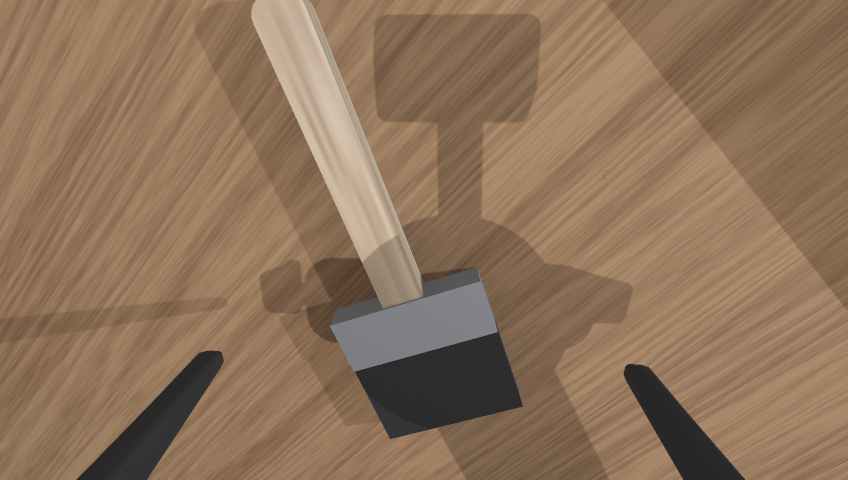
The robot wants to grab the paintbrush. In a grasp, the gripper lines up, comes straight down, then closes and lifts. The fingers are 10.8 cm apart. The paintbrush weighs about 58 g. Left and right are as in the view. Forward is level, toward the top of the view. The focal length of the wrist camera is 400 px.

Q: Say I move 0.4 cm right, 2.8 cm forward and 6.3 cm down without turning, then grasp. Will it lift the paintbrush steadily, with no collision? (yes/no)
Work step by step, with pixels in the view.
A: Open fingertips: (297, 193) and (576, 201)
Their height above the table: 0.7 cm
Way in: clear.
The fingers overlap it by 0.5 cm from their tips.
Width at the pads: 1.7 cm
Once gripped, the pads press on it about 5° from head-on.
Weight: about 58 g
Center of mass: (406, 301), 5.1 cm horizontally from the middle of where it's gripped
The pads can hold that.
Answer: yes

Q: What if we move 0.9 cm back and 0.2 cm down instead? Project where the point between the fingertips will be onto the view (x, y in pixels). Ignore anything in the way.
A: (423, 384)

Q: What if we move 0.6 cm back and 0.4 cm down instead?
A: (423, 370)
